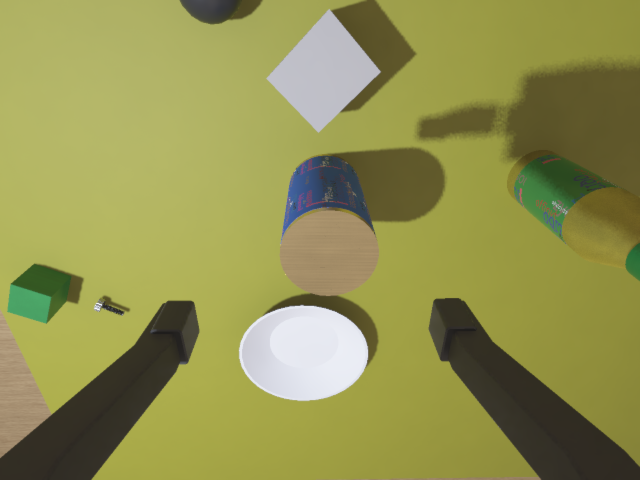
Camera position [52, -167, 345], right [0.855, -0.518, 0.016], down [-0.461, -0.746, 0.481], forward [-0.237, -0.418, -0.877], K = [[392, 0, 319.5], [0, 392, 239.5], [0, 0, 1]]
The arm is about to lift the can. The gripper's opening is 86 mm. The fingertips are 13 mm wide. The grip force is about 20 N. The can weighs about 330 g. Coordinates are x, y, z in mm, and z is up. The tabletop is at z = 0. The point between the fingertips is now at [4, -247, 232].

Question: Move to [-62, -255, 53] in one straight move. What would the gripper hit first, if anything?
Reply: The can
